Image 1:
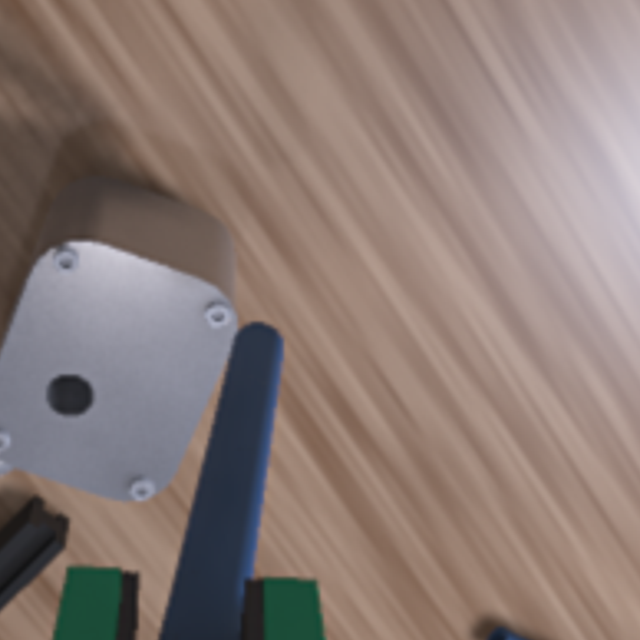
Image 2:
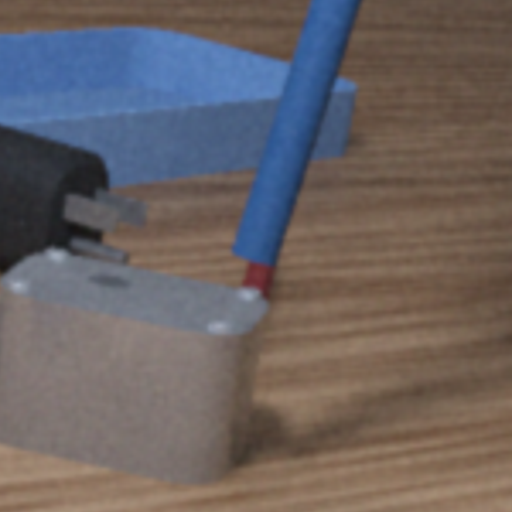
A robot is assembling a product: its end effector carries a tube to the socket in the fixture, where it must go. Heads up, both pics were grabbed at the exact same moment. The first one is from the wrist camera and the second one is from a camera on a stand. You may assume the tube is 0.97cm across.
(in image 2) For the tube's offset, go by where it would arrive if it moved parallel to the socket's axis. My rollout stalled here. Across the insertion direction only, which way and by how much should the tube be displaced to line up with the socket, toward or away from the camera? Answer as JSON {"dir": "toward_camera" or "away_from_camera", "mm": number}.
{"dir": "away_from_camera", "mm": 32.6}
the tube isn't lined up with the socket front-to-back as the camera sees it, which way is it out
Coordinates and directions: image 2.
forward, toward the camera
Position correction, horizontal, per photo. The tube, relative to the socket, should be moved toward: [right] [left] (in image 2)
Left
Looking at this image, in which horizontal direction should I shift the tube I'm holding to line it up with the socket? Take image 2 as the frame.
To the left.
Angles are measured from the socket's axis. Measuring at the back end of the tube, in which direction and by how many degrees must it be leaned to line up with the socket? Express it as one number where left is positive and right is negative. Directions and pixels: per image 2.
+8.4°
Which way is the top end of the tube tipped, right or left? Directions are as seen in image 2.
It's tipped right.
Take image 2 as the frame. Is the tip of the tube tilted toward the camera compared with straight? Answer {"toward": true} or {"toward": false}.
{"toward": true}
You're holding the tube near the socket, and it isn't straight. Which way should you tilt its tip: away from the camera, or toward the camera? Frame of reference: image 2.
away
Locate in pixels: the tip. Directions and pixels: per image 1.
(258, 346)
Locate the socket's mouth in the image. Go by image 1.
(69, 395)
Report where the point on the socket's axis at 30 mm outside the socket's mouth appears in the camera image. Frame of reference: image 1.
(52, 484)
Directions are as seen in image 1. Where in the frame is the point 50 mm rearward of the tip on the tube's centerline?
(235, 465)
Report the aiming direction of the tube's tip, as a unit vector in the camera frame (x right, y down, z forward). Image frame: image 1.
[0.12, -0.19, 0.98]
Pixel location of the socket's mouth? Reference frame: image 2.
(111, 281)
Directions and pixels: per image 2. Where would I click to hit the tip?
(253, 258)
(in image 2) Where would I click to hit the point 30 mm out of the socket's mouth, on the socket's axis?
(132, 146)
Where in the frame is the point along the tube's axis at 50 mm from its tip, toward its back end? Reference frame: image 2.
(330, 20)
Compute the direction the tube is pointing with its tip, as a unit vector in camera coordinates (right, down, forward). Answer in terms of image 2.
[-0.30, 0.93, 0.20]
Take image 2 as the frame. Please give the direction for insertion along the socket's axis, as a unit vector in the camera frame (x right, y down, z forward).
[-0.15, 0.93, 0.33]
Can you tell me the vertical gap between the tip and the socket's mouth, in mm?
17.9 mm
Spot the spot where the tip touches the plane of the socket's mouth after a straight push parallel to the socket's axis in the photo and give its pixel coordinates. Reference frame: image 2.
(239, 342)
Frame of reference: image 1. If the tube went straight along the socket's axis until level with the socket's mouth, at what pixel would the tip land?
(256, 300)
